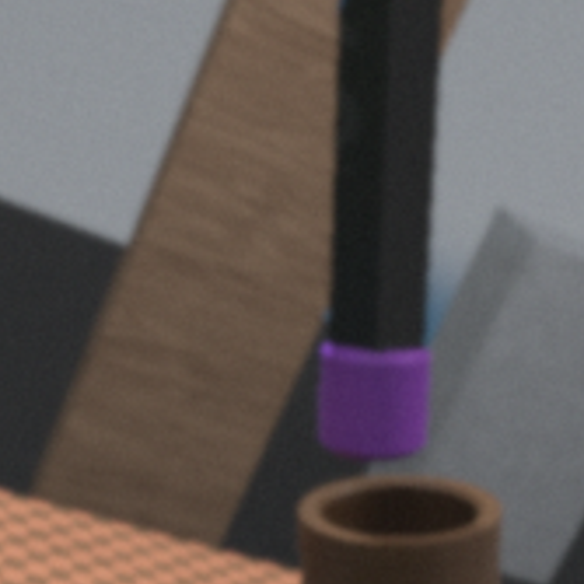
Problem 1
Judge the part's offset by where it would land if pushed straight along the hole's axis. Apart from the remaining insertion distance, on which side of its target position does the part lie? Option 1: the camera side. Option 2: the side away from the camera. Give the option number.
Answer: 2
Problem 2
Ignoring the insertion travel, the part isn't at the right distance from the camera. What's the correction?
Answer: Bring it closer to the camera.
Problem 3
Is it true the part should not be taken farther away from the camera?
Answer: Yes
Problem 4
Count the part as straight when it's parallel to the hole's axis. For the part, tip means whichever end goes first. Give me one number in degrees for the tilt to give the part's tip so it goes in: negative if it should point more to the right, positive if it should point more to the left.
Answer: -3°
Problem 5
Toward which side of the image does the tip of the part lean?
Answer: Left
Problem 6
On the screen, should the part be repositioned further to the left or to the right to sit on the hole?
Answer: It should be repositioned further to the right.
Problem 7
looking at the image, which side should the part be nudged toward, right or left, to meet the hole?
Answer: right
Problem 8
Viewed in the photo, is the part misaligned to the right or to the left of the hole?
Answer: Left
